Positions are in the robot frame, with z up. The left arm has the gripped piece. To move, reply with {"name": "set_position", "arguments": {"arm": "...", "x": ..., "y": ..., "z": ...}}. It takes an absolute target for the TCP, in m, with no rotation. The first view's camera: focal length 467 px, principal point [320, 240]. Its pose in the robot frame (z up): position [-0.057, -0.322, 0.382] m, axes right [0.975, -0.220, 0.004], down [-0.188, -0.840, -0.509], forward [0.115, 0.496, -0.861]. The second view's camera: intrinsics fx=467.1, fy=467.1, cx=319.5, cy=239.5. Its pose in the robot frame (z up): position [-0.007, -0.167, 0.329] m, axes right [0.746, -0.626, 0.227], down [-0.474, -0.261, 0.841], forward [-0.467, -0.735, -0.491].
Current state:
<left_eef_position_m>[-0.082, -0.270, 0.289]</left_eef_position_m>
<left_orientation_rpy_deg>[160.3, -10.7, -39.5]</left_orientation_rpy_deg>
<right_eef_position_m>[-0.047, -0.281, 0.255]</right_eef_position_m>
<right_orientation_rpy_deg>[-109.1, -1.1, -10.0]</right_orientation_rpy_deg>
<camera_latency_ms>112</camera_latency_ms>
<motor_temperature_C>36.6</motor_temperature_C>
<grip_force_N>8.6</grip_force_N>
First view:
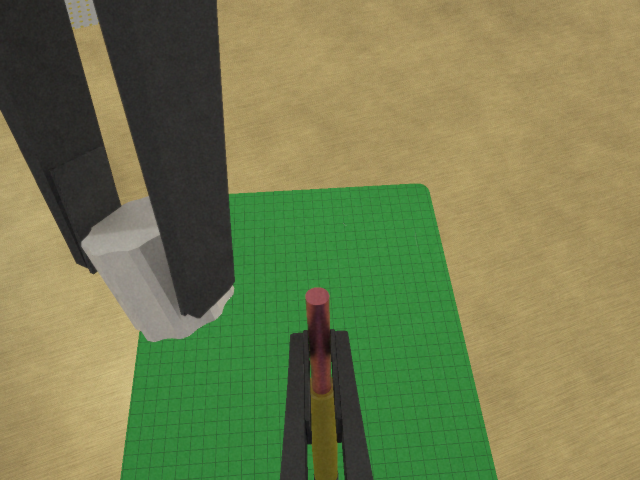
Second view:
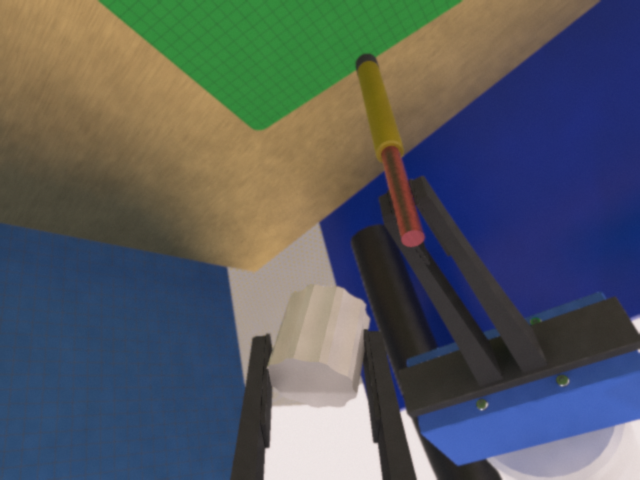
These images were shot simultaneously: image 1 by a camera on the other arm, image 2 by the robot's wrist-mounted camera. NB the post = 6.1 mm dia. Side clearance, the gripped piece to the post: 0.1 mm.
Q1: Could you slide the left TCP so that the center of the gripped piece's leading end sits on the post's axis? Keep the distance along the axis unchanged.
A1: {"name": "set_position", "arguments": {"arm": "left", "x": -0.051, "y": -0.269, "z": 0.287}}
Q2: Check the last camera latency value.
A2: 112 ms
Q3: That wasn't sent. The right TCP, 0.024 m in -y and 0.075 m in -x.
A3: {"name": "set_position", "arguments": {"arm": "right", "x": -0.122, "y": -0.305, "z": 0.255}}
